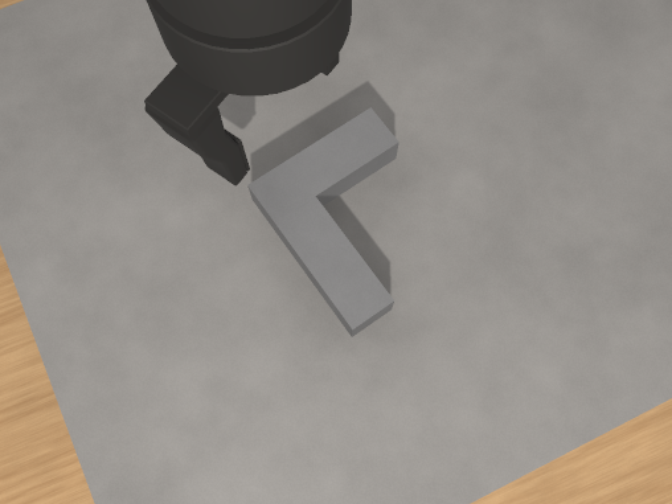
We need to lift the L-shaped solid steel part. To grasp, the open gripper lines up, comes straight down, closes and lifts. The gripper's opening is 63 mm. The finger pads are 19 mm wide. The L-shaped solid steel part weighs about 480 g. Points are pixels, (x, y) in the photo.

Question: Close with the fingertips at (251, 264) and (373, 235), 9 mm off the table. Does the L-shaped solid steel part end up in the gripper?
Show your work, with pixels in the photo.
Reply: Way in: clear.
The fingers overlap it by 9 mm from their tips.
Width at the pads: 31 mm
Once gripped, the pads press on it head-on.
Weight: about 480 g
Center of mass: (328, 214), 19 mm horizontally from the middle of where it's gripped
The pads can hold that.
Answer: Yes
